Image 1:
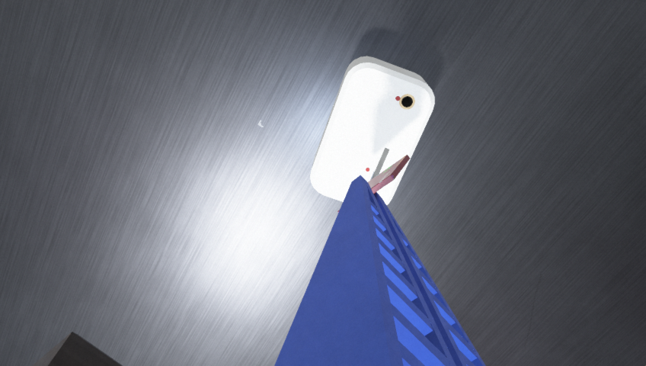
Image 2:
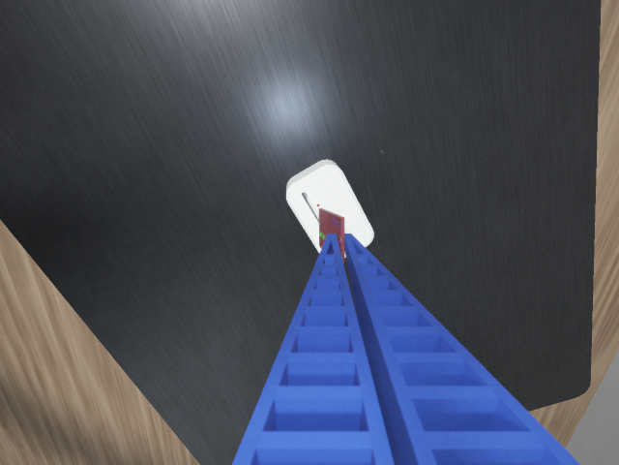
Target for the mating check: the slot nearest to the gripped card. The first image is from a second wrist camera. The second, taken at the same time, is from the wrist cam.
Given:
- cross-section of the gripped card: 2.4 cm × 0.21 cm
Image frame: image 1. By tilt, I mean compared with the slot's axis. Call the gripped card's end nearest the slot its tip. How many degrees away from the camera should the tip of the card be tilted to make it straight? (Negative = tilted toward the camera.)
-8.8°

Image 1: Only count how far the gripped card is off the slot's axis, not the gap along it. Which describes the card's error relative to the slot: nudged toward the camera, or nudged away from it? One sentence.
It's nudged toward the camera.

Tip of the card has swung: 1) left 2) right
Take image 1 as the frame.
2

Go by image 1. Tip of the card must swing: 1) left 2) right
1

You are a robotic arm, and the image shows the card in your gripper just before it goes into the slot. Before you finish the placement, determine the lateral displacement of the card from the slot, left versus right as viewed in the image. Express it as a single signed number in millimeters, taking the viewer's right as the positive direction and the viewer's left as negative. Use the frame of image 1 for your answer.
+3.7 mm

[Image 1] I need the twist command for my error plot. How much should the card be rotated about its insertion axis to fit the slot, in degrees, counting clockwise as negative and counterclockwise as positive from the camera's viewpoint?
29.5°

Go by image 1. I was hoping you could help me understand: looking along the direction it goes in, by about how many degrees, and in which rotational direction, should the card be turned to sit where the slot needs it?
29.5° counterclockwise

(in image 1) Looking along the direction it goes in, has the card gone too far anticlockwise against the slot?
No
